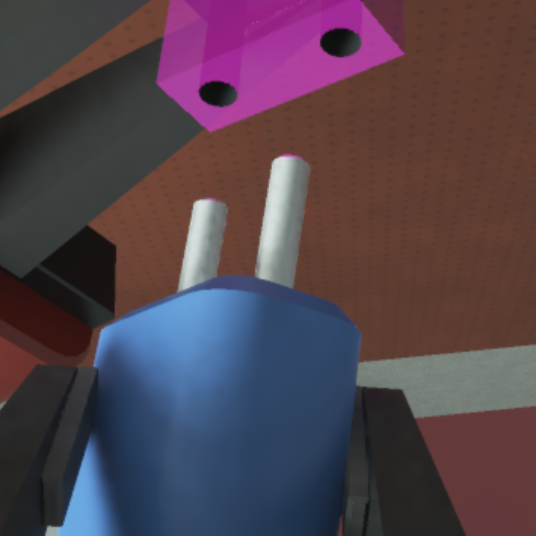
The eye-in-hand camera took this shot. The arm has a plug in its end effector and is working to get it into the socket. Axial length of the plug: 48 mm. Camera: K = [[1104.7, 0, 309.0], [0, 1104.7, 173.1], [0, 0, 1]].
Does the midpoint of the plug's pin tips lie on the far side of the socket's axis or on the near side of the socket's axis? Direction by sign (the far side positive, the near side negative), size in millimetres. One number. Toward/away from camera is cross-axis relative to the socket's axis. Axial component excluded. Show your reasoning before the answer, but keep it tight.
Tip at x=249, y=183, socket at x=277, y=69
Gap along the axis ≈ 16.4 mm
Pushed straight in, it lands at x=258, y=81
Its miss has a component of 14.3 px to the far side
Scale that way ≈ 5.21 px/mm
Offset = 14.3 / 5.21 = 2.7 mm
Answer: 2.7
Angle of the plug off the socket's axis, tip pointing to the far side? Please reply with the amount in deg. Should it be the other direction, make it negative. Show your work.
If it were straight, the plug would be seen about 54° from end-on
It's seen about 67° from end-on
Its back end leans 67 - 54 = 13° to the far side, so its tip points to the near side
Answer: -13
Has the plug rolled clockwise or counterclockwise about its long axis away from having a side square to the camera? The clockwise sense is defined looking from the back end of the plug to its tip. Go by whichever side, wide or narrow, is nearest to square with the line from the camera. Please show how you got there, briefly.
Across its tip, its midline runs from x=234, y=177 to x=264, y=188
Square to the camera, that would run from x=232, y=180 to x=266, y=186
So it's rolled about 27° clockwise
Answer: clockwise
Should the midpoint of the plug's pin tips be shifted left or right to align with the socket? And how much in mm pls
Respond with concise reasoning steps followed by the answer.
Tip at x=249, y=183, socket at x=277, y=69
Gap along the axis ≈ 16.4 mm
Pushed straight in, it lands at x=258, y=81
Its miss has a component of 17.6 px left
Scale that way ≈ 7.76 px/mm
Offset = 17.6 / 7.76 = 2.3 mm
Answer: right, 2.3 mm
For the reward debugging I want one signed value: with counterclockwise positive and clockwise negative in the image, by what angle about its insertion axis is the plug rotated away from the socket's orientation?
22°
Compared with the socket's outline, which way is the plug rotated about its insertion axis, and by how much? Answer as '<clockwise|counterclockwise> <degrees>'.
counterclockwise 22
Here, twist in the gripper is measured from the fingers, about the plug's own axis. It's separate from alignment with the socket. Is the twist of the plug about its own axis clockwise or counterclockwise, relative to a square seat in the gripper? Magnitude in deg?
clockwise, 30°
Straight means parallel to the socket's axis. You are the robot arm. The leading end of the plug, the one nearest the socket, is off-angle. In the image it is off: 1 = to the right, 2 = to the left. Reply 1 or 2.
1
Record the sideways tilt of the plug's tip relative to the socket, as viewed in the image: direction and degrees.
Right, 4°
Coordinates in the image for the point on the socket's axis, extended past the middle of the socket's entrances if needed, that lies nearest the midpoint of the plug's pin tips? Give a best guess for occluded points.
x=269, y=171
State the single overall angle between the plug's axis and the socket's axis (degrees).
14°
